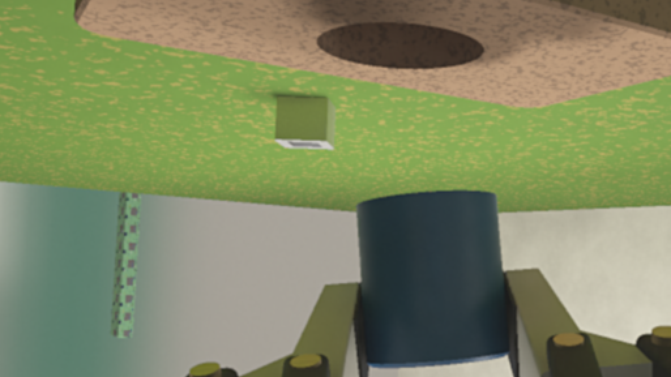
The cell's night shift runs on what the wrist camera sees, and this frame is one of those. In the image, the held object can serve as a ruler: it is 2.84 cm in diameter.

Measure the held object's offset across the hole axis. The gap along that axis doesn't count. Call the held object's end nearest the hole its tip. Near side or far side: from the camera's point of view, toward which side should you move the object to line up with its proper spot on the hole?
Near side
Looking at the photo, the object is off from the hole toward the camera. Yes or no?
No
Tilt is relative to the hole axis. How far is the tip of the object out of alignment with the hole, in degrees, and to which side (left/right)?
6 degrees, left
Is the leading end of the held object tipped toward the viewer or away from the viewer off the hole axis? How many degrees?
Away, 3 degrees
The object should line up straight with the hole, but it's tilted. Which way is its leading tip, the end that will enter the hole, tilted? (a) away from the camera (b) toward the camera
a
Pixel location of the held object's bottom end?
[426, 201]
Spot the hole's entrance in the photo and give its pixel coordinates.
[400, 48]
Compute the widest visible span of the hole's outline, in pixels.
168 px
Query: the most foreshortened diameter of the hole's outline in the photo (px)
46 px
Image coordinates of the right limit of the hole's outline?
[483, 52]
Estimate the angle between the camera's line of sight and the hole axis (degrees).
74 degrees
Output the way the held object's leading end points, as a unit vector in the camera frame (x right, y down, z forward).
[-0.08, -0.99, 0.11]
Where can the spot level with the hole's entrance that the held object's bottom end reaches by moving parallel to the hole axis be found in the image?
[431, 69]
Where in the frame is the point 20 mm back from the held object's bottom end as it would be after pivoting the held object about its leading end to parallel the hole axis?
[422, 300]
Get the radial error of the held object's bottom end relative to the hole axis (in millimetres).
15.7 mm
